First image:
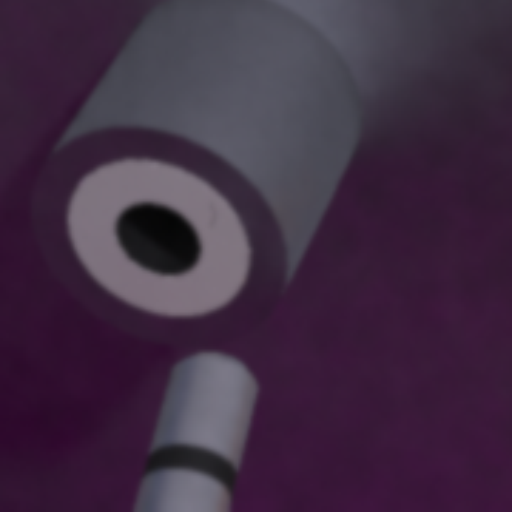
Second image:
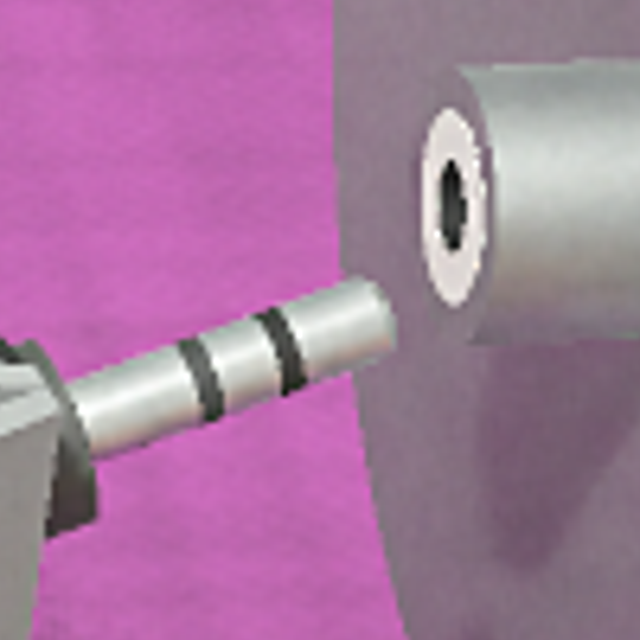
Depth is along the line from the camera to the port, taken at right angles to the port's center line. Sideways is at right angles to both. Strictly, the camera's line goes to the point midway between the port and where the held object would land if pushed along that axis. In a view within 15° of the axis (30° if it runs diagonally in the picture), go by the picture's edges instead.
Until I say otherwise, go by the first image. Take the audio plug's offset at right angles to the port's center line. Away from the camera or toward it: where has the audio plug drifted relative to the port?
Away from it
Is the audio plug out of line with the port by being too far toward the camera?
No
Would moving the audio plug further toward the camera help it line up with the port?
Yes
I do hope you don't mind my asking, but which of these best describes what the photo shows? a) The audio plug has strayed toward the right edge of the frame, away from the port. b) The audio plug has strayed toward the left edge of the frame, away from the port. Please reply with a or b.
a
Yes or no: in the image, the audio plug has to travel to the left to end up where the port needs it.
Yes
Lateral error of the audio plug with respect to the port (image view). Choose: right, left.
Right
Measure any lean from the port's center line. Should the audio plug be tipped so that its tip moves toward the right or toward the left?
Its tip should move toward the right.
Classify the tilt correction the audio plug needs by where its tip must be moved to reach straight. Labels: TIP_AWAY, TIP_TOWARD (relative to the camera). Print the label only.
TIP_AWAY
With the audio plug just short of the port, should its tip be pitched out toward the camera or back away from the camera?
Back away from the camera
